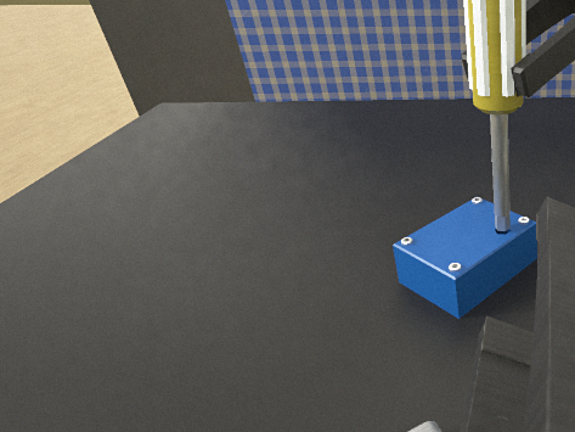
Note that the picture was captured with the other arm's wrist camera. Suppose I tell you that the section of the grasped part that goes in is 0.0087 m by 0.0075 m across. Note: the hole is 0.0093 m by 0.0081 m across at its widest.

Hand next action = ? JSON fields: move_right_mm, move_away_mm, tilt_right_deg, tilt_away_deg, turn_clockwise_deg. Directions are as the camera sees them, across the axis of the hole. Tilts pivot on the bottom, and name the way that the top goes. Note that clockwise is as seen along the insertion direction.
{"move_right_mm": -0.1, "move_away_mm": -0.2, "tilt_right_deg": 0, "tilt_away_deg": 0, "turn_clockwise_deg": 0}
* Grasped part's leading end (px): (502,227)
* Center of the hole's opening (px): (502,230)
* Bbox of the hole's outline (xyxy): [494, 226, 510, 234]
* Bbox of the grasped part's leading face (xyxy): [496, 224, 509, 231]
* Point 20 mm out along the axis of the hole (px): (501,199)
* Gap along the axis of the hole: 1.4 mm
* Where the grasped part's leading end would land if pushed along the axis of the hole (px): (502,230)
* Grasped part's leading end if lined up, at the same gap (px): (502,228)
